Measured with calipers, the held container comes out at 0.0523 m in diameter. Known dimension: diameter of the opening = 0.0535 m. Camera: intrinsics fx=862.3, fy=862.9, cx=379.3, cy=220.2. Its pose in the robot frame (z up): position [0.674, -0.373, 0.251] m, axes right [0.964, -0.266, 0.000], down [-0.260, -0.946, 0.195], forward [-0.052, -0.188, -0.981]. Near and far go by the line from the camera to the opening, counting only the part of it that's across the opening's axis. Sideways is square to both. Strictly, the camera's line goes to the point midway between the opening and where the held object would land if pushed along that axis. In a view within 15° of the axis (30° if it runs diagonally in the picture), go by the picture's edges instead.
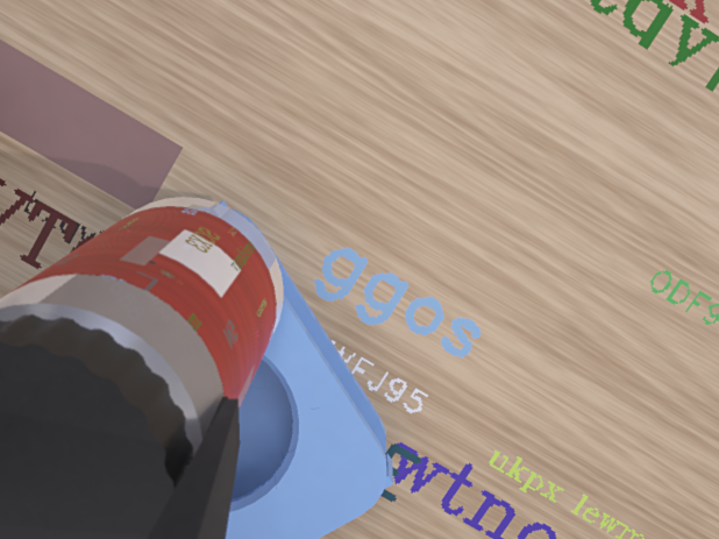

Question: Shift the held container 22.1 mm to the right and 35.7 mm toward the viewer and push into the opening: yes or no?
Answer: No. That move goes the wrong way. Swing the held container's rear end 2° toward the viewer, pivoting on its leading end. Shift the held container 22.1 mm to the right and 35.7 mm away from the viewer. Then slide it straight in.
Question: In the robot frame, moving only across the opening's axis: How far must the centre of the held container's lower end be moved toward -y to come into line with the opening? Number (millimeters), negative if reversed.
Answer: 40.5
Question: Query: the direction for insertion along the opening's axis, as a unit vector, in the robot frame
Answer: [0.00, 0.00, -1.00]
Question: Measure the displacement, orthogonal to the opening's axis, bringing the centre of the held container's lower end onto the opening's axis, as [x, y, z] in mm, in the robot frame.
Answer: [-10.8, -40.5, 0.0]
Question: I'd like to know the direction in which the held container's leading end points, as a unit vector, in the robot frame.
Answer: [0.04, 0.01, -1.00]
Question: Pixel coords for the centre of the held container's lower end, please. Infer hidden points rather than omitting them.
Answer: (191, 287)
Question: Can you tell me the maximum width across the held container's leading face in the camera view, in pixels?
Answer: 175 px
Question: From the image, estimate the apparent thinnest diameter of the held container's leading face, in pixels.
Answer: 162 px
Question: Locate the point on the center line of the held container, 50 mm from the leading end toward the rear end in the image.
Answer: (134, 354)
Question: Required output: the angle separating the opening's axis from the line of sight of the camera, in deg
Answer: 27°
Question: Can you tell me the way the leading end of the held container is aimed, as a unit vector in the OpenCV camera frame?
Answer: [0.04, -0.22, 0.97]
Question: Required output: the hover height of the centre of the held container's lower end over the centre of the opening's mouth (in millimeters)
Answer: 2.6 mm
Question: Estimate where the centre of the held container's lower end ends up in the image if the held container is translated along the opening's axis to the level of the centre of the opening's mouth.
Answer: (193, 285)
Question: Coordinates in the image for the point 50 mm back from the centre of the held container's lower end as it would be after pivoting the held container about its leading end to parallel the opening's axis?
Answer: (142, 349)
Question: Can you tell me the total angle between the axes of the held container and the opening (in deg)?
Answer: 3°
